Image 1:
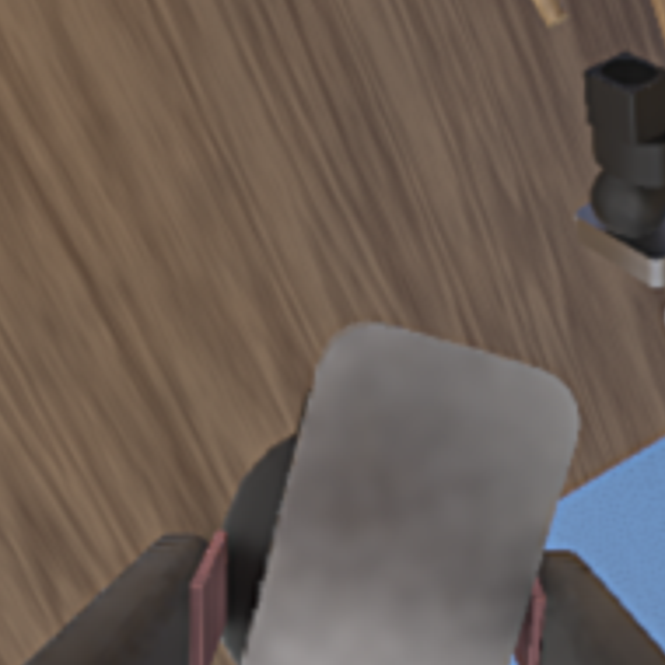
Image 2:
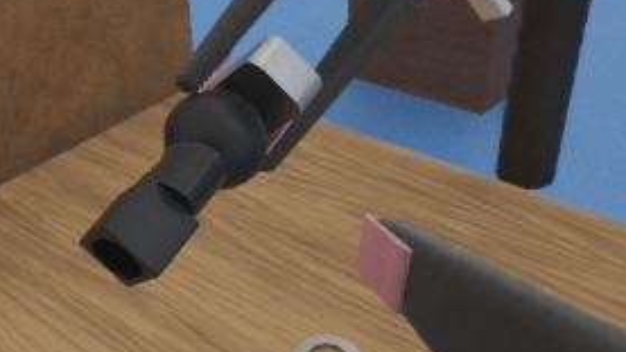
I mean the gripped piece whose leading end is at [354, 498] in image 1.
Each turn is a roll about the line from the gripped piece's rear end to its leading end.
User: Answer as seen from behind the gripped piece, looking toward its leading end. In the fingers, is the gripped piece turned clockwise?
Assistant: yes
